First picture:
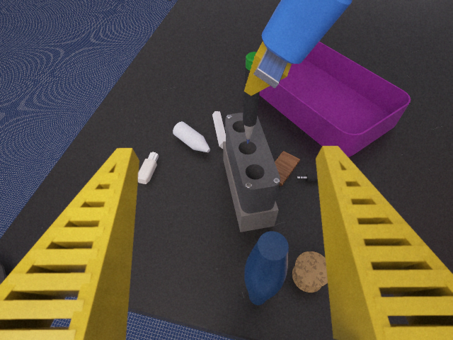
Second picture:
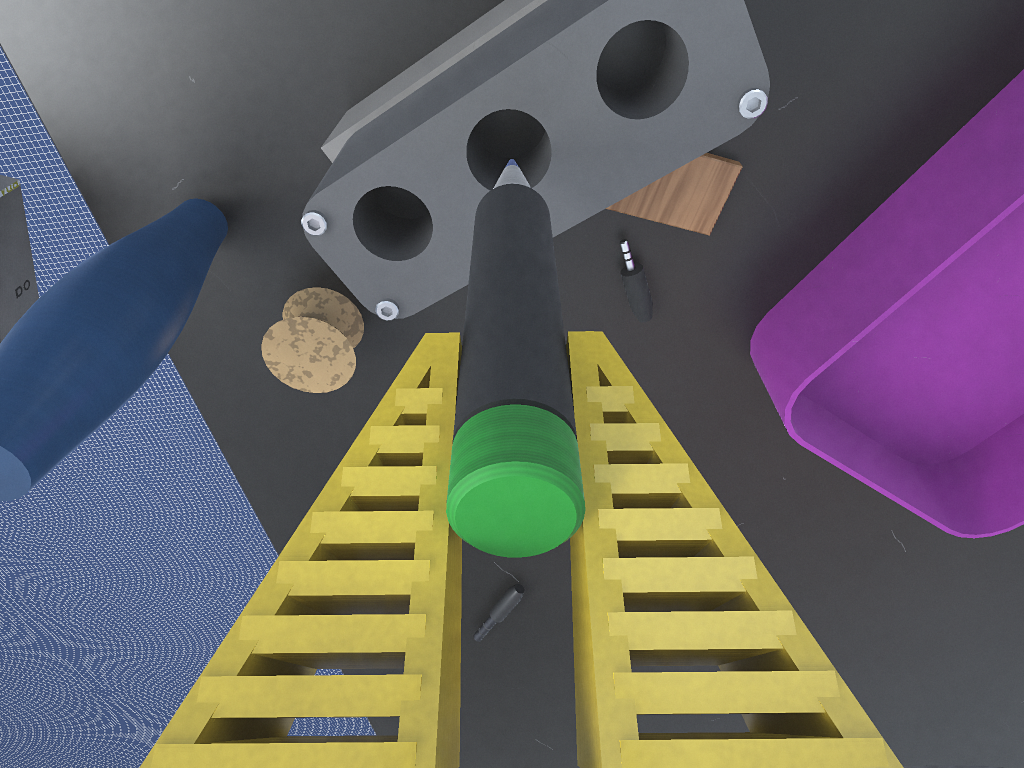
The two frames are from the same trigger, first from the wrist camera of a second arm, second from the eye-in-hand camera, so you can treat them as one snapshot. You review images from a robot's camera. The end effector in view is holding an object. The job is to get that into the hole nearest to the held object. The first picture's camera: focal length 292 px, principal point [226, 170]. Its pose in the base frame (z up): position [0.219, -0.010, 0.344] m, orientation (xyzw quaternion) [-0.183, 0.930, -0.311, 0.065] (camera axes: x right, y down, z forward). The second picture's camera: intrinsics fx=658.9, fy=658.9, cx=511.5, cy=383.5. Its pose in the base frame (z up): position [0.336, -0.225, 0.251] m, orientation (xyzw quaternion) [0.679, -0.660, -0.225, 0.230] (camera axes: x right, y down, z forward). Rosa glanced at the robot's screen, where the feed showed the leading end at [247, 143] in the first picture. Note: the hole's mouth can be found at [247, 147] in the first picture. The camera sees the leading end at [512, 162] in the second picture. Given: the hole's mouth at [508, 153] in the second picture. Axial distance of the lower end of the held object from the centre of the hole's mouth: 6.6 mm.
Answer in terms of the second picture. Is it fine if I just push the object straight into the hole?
Yes. It's lined up and straight, so slide it straight in.
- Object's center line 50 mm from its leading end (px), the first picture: [250, 109]
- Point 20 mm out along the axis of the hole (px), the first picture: [248, 135]
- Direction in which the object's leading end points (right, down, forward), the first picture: [0.00, 0.61, 0.79]
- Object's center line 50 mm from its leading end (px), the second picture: [513, 260]
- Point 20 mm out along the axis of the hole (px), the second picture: [508, 184]
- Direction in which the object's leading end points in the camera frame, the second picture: [0.00, -0.61, 0.79]
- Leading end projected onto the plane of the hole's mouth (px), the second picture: [512, 152]
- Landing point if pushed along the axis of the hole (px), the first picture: [247, 147]
